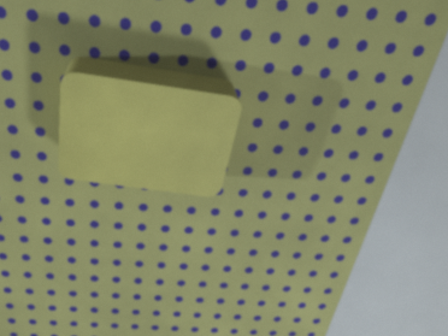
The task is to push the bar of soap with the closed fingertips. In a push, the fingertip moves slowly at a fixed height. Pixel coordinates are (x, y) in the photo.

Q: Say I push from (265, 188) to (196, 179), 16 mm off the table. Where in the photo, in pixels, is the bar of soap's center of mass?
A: (147, 129)

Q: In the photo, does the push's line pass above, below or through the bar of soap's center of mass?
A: Below it

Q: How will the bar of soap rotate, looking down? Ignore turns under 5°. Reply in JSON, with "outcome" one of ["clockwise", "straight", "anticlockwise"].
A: {"outcome": "clockwise"}
